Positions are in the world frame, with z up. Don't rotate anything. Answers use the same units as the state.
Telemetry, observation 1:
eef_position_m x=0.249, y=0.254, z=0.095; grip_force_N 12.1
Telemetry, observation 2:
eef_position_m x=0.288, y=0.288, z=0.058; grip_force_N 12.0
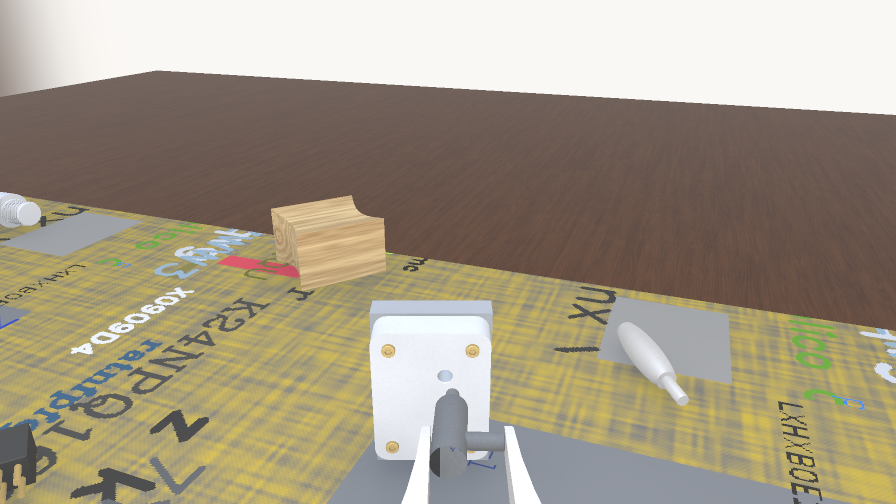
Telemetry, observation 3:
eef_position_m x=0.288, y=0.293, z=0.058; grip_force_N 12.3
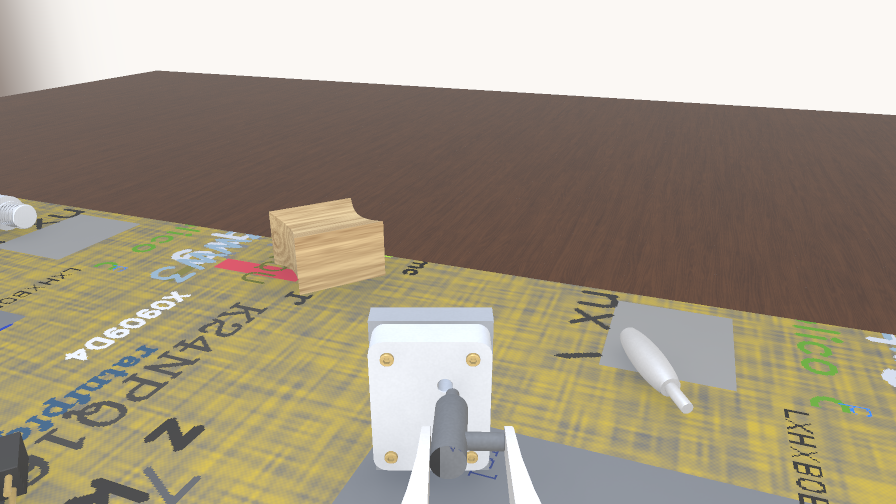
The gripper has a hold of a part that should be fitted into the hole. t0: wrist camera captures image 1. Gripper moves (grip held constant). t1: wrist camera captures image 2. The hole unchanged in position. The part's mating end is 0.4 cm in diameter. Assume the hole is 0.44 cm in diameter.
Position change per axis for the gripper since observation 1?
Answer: x=0.039, y=0.039, z=-0.037
